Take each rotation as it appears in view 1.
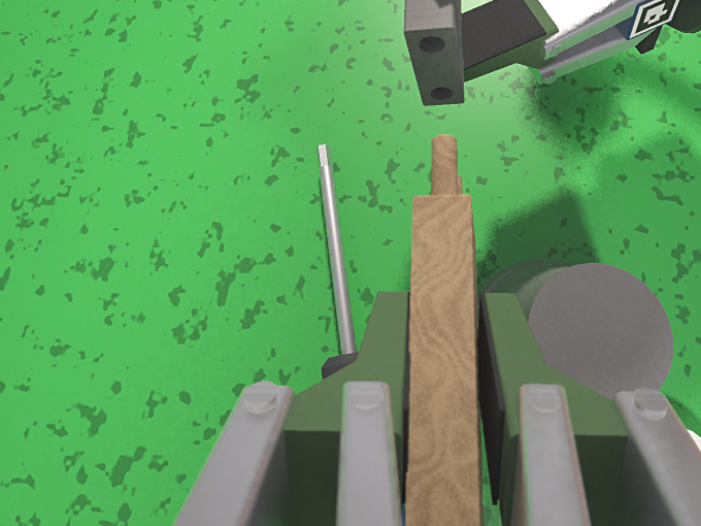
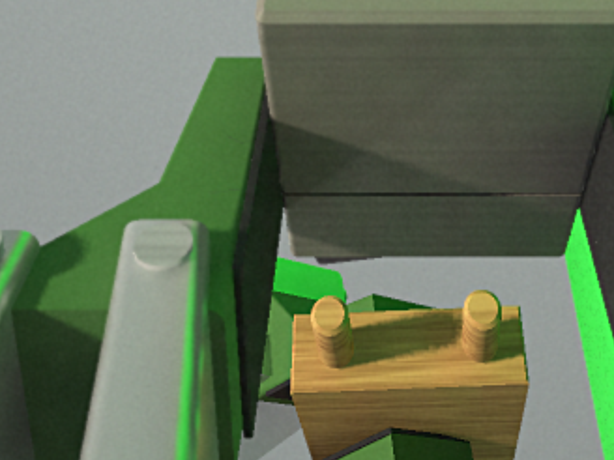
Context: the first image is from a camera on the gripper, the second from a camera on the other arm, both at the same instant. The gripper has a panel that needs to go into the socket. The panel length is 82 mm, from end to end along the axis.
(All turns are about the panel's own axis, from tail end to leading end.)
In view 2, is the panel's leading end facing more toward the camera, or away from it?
Toward

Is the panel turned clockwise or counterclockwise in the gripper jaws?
Counterclockwise
